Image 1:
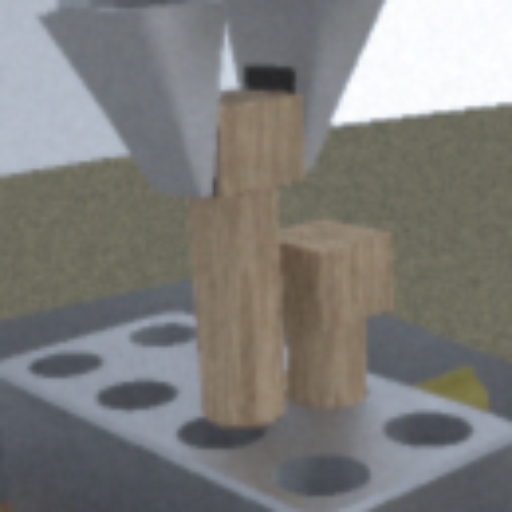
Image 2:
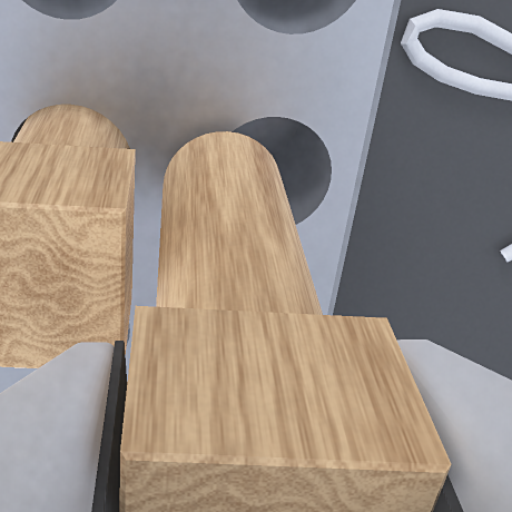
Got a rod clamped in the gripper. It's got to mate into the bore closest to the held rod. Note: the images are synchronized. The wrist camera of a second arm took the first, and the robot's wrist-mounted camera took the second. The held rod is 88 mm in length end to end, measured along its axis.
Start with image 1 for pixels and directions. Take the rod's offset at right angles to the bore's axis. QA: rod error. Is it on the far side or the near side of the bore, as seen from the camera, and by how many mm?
Far side, 7.3 mm
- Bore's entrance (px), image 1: (221, 431)
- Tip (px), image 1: (244, 415)
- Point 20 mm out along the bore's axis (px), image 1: (217, 361)
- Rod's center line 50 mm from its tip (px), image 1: (234, 239)
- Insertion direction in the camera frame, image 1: [0.07, 0.93, 0.36]
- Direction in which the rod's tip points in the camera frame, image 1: [0.07, 0.93, 0.36]
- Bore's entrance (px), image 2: (269, 177)
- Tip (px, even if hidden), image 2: (221, 184)
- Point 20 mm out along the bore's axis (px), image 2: (282, 222)
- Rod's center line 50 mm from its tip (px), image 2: (238, 330)
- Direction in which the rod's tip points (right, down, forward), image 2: [-0.01, -0.55, 0.83]
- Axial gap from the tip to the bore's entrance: 1.1 mm
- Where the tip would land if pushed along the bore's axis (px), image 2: (221, 182)
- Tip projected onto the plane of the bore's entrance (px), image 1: (244, 419)
